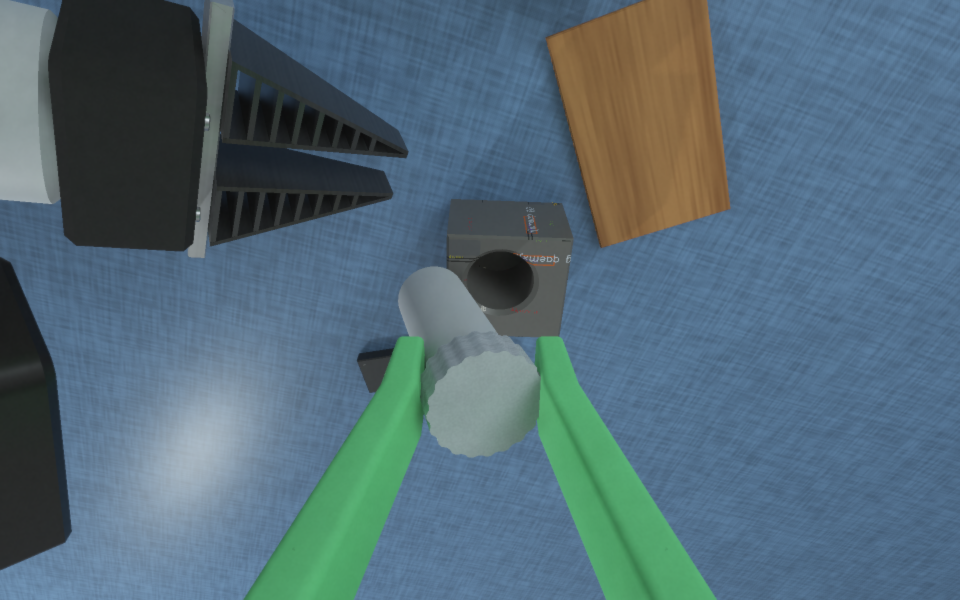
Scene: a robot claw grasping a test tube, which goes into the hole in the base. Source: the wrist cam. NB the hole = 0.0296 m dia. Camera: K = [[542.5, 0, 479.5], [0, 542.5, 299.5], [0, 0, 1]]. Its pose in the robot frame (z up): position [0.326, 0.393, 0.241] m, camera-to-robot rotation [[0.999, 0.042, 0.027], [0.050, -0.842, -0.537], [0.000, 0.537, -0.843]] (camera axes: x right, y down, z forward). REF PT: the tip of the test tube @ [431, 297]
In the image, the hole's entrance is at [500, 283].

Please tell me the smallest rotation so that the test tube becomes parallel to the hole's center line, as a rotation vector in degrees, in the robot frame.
[10, -15, 0]

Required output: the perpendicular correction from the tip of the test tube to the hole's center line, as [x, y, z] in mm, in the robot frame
[29.4, 5.0, 0.0]

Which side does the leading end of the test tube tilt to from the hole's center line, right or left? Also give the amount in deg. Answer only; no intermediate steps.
15° left

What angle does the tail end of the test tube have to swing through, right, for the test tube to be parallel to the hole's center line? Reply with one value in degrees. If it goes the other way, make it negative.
-15

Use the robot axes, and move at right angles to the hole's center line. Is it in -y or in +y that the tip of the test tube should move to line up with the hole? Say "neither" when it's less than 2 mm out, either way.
+y

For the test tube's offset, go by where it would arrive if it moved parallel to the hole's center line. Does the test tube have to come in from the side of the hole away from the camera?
Yes

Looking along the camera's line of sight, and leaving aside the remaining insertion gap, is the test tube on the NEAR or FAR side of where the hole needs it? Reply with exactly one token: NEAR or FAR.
FAR

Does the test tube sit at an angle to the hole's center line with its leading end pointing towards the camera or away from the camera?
away

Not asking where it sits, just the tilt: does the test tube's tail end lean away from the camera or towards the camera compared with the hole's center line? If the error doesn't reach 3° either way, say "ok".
towards
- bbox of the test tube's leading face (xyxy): [401, 269, 460, 325]
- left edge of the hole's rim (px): [466, 282]
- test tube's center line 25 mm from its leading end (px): [444, 321]
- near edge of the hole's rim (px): [502, 253]
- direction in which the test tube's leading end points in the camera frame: [-0.27, -0.38, 0.89]
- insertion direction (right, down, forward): [0.00, -0.54, 0.84]
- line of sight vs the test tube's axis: 25°
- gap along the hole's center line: 5.8 mm
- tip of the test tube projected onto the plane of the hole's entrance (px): [432, 290]
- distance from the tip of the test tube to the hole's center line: 29.8 mm
